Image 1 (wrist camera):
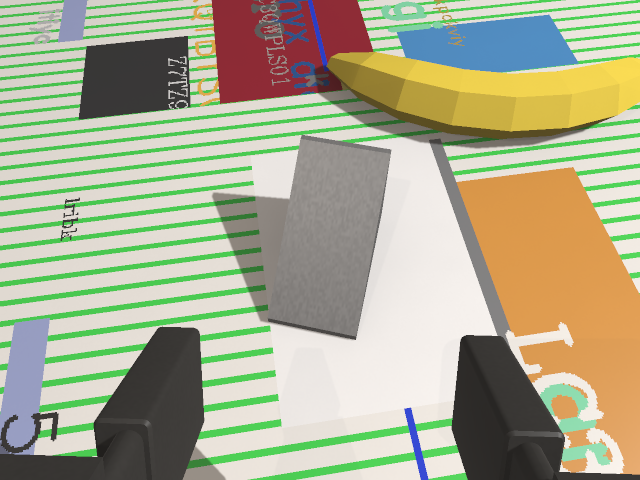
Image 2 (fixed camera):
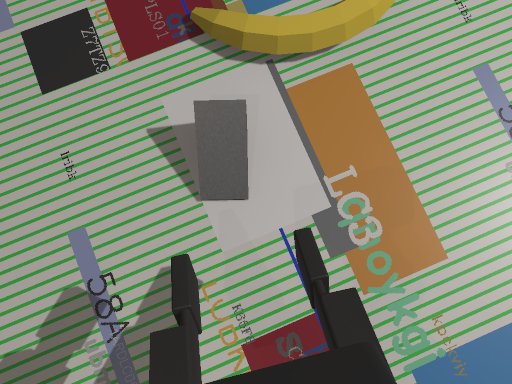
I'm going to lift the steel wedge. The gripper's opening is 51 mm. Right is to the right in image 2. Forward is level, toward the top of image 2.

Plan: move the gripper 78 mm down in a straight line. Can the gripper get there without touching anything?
No.
